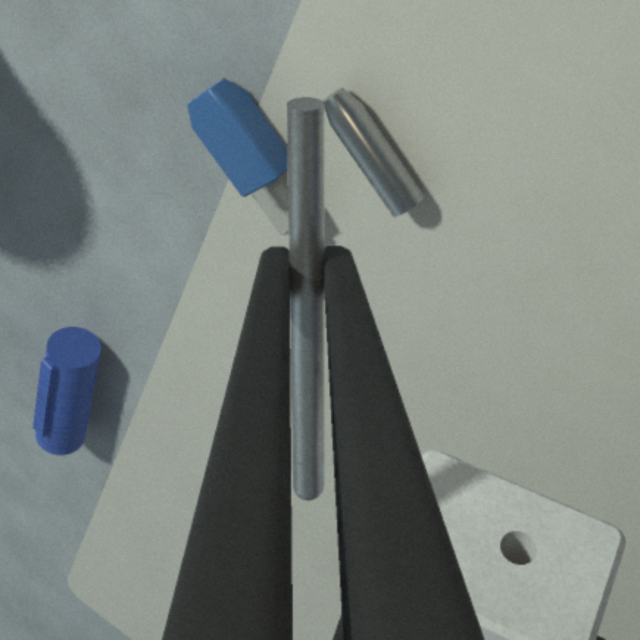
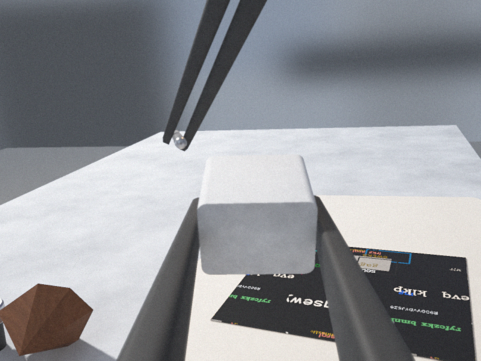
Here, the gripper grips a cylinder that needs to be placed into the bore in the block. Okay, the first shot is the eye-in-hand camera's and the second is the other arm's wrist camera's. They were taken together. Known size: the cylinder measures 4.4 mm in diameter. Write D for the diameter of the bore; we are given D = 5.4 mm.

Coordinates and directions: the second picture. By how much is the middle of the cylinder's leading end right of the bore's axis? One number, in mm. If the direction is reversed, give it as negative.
-30.1

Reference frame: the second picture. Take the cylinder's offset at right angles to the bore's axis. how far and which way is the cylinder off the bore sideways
30.1 mm left

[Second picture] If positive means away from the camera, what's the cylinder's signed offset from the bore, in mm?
-8.4 mm

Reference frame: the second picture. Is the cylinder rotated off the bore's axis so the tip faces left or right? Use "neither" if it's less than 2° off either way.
right

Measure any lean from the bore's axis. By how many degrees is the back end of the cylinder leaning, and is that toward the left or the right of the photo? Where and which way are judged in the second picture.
8°, toward the left.

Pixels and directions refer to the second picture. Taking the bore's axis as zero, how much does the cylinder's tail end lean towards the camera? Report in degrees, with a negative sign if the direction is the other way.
-19

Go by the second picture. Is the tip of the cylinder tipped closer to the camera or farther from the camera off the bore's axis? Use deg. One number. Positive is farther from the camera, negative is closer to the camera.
-19
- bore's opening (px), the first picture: (518,547)
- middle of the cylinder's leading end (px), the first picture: (308,496)
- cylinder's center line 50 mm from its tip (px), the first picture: (305,171)
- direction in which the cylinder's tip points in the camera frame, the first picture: [0.01, 0.90, 0.44]
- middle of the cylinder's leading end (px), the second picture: (180,143)
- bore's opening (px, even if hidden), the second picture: (261,188)
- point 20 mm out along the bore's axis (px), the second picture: (260,165)
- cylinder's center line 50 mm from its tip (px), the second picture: (176,135)
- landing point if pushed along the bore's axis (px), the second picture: (176,156)
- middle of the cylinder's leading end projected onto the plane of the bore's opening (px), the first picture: (305,537)
